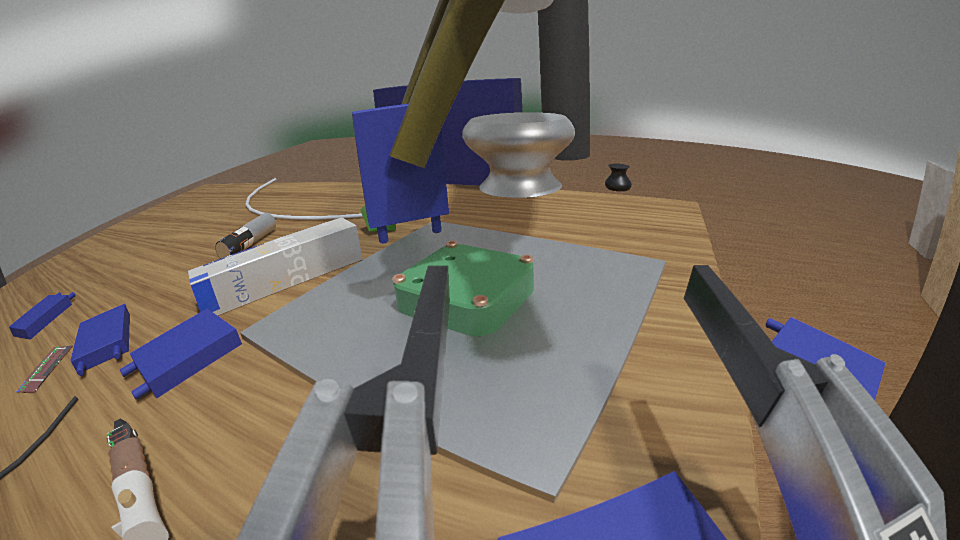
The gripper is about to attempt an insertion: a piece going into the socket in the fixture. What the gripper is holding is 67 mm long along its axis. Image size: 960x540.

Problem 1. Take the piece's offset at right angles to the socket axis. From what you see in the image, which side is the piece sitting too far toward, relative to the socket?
The left
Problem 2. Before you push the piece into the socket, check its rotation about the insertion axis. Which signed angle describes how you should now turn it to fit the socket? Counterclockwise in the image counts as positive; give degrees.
+39°
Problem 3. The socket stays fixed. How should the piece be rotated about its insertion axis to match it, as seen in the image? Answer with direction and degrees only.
counterclockwise 39 degrees
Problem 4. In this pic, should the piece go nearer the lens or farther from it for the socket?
Nearer
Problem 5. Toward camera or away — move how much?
5 mm toward the camera.
